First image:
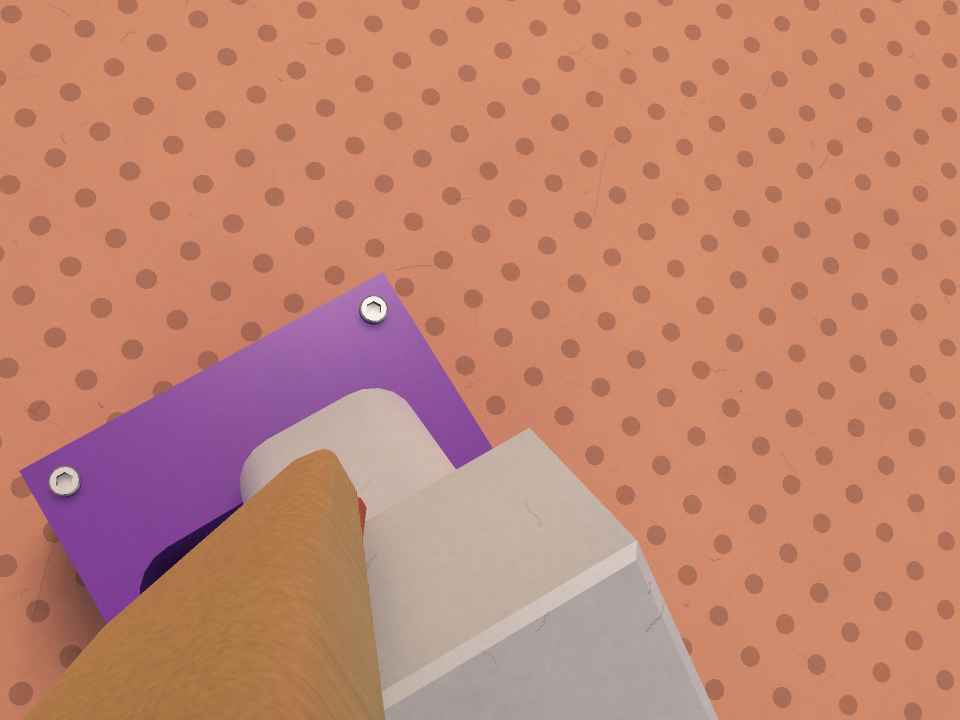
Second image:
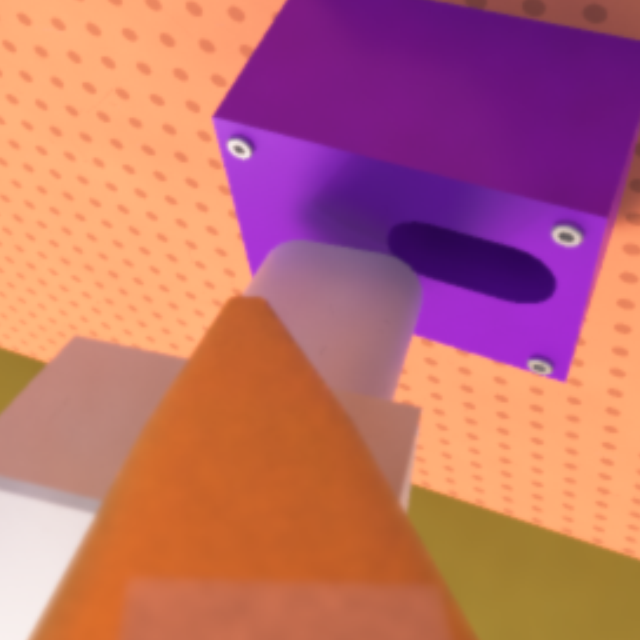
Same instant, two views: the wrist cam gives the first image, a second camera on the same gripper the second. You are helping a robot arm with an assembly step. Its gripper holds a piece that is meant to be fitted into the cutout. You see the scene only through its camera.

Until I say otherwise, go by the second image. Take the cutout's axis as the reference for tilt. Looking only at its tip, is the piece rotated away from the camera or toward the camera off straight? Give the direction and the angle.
Away from the camera, 31°
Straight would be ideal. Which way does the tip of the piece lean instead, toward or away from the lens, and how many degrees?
Away from the lens, 31°
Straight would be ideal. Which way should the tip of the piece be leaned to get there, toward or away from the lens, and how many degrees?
Toward the lens, 31°
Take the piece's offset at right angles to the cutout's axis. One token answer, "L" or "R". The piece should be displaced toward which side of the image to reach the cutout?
R
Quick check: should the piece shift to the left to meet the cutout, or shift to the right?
It should shift to the right.
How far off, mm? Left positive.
20.4 mm
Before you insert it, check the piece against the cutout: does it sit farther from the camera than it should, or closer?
Farther
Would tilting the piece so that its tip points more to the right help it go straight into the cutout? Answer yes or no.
yes
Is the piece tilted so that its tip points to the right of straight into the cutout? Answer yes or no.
no
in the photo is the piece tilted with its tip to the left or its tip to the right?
left
